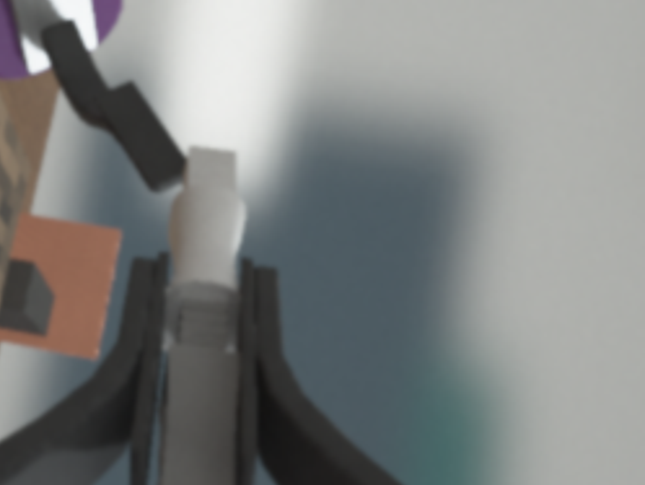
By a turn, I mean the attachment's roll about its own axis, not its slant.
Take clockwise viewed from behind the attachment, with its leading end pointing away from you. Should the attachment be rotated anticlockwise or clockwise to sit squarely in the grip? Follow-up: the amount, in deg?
5° anticlockwise
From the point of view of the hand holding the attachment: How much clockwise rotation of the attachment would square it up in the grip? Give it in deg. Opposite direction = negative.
-5
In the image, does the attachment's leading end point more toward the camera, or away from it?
Away
